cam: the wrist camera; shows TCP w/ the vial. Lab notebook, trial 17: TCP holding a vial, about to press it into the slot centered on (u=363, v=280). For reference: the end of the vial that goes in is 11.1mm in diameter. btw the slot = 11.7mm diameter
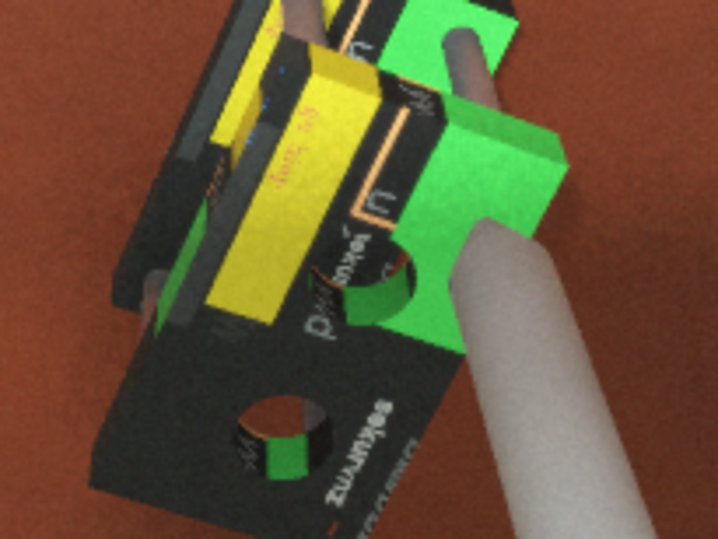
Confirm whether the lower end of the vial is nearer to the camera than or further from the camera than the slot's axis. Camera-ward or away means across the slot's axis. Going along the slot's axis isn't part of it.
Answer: Nearer
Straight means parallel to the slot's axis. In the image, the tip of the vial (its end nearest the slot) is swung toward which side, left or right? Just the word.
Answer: left
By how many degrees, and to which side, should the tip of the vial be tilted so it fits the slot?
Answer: 2.7° to the right
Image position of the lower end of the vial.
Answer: [485, 228]
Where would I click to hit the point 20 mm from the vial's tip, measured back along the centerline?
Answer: [520, 337]
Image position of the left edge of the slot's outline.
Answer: [311, 289]
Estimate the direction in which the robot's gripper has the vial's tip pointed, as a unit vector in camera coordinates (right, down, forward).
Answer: [-0.11, -0.43, 0.89]
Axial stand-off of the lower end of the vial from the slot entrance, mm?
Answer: 1.6 mm
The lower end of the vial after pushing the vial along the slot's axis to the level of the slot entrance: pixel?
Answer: [483, 220]
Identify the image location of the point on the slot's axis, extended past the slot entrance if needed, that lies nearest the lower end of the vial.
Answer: [364, 288]
